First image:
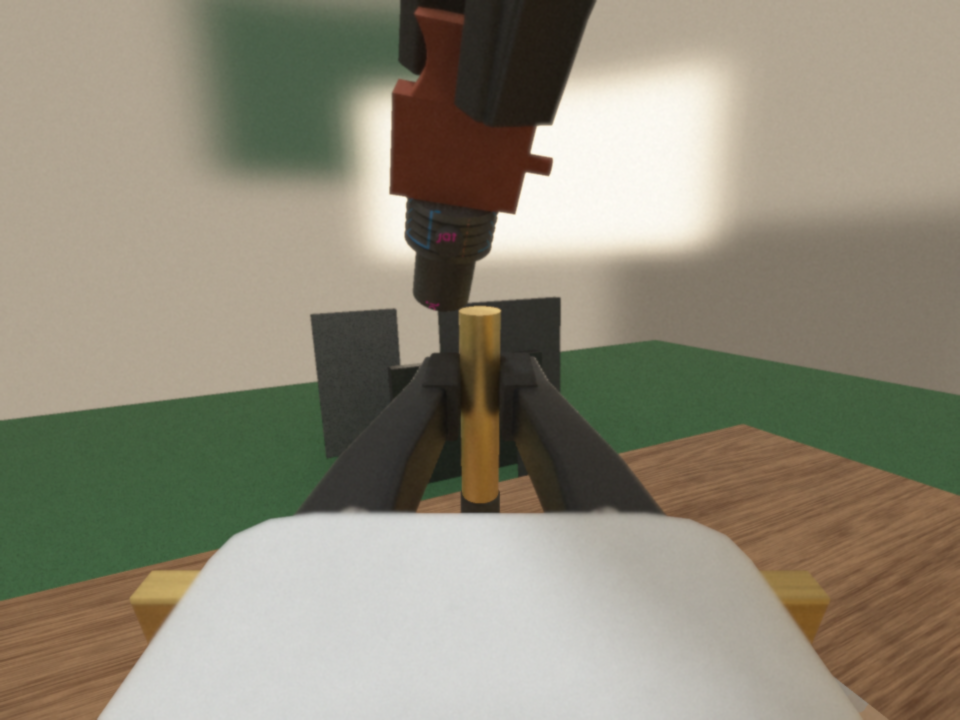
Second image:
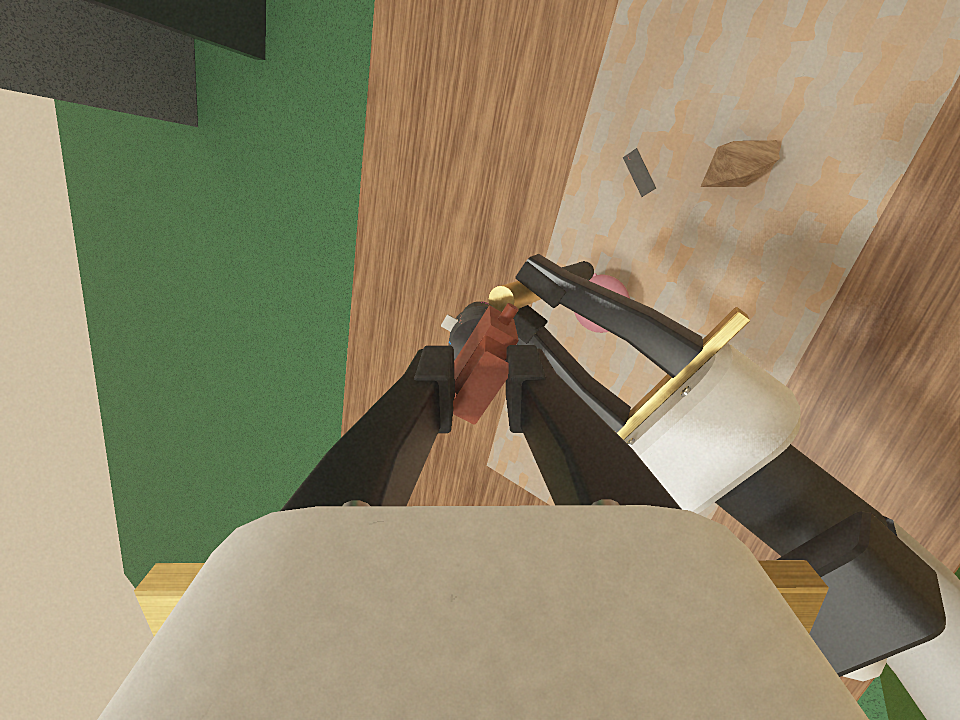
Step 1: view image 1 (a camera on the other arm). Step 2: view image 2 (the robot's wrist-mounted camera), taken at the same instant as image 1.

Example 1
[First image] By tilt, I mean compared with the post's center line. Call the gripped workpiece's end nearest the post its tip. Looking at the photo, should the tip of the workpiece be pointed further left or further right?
It should be pointed further right.

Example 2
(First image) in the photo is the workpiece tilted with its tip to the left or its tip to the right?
left

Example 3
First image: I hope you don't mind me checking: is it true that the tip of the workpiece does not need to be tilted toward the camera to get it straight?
No

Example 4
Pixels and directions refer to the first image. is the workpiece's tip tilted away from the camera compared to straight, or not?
yes

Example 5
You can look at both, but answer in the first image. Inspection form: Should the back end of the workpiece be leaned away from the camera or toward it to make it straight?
The back end should be leaned 27° away from the camera.

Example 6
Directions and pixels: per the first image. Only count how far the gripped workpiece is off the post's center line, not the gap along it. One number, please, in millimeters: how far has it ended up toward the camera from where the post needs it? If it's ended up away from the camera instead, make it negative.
-2.4 mm

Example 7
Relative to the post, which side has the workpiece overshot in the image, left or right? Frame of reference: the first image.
Left

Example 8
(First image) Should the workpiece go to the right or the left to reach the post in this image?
The right
